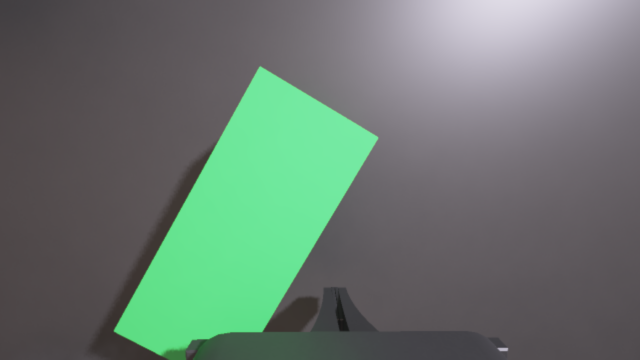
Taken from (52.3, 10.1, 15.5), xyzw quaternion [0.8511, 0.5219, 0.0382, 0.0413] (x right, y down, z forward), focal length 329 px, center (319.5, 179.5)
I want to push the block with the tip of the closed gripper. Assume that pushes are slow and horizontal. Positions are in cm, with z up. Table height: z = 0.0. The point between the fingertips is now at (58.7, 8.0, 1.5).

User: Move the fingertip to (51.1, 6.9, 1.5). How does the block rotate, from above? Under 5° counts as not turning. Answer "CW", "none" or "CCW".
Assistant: CCW

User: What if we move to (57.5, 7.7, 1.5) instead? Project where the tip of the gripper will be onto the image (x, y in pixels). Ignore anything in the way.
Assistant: (316, 274)

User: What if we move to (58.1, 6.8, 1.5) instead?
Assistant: (305, 294)

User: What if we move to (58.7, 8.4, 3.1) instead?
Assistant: (346, 308)

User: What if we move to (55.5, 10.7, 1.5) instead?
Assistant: (358, 204)

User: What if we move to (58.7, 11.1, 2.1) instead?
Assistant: (401, 269)
